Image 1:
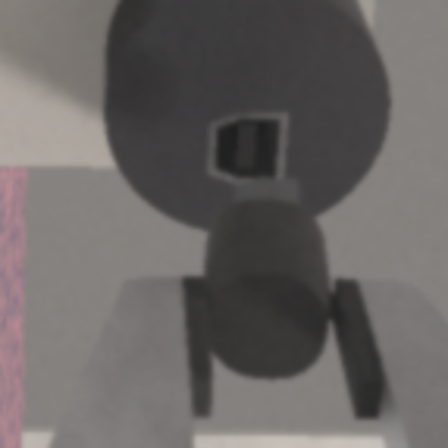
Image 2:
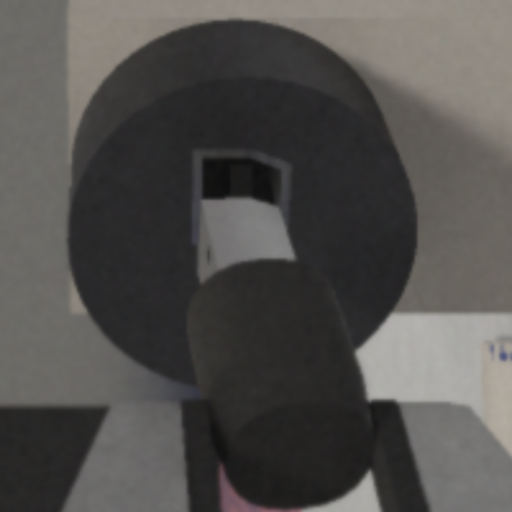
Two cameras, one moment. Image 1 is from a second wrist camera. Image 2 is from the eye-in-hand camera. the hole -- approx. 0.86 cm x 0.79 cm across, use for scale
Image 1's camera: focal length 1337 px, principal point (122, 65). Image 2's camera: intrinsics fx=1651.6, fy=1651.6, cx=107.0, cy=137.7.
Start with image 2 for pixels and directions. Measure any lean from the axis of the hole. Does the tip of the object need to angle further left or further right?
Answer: Further right
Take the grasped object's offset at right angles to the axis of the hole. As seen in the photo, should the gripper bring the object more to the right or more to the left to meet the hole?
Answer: It should bring it more to the right.
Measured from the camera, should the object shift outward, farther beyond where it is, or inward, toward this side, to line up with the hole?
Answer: Outward
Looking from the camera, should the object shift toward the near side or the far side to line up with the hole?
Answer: Far side
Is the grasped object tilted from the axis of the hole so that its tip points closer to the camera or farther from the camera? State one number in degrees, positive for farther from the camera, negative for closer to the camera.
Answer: -11
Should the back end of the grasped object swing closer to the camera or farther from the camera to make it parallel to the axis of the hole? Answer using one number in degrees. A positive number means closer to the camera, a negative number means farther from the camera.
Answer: +11
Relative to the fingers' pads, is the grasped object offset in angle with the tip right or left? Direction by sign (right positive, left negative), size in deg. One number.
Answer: -6
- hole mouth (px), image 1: (246, 148)
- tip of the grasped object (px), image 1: (264, 208)
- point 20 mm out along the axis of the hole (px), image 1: (261, 237)
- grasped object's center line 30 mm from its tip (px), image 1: (266, 327)
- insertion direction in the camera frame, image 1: [0.00, -0.44, 0.90]
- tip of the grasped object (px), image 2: (237, 232)
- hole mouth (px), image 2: (241, 197)
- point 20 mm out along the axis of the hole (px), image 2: (258, 292)
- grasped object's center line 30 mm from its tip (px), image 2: (300, 457)
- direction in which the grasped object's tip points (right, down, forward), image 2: [-0.10, -0.54, 0.84]
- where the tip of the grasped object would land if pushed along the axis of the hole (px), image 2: (229, 182)
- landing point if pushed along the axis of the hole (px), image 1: (255, 160)
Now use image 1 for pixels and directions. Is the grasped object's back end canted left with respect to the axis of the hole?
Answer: yes
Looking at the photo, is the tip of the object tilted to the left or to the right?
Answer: To the right.
